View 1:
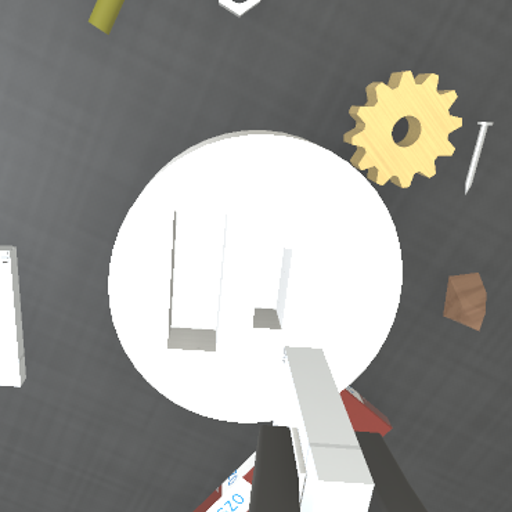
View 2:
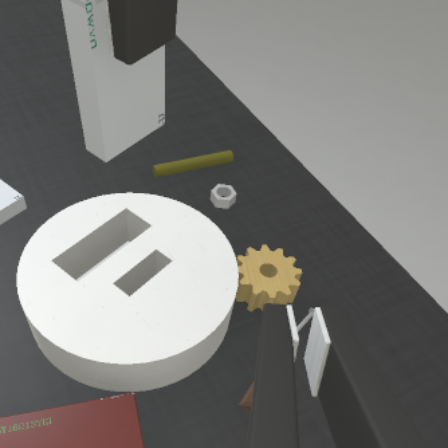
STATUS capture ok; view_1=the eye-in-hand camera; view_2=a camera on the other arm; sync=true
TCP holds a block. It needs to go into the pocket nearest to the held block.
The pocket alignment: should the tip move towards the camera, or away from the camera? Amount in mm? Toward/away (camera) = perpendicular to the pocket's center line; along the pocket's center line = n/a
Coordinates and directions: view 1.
Towards, 7 mm

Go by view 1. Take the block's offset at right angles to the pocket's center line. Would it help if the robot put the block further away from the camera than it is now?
No

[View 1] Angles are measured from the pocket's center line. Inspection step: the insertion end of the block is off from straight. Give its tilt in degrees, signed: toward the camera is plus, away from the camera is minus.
2°

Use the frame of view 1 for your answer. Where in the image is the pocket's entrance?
(271, 289)

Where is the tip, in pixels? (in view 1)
(294, 397)

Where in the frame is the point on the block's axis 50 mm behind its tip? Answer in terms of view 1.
(319, 497)

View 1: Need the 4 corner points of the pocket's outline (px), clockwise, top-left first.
(261, 246), (292, 248), (281, 329), (252, 327)

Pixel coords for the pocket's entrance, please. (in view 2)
(143, 271)

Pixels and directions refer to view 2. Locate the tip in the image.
(127, 136)

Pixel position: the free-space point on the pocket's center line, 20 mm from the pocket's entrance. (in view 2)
(142, 247)

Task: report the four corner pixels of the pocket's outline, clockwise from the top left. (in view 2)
(112, 283), (156, 249), (172, 260), (129, 296)

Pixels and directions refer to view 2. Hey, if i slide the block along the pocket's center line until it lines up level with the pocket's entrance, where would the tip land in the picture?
(134, 279)

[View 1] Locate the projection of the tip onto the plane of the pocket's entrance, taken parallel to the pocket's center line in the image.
(270, 306)
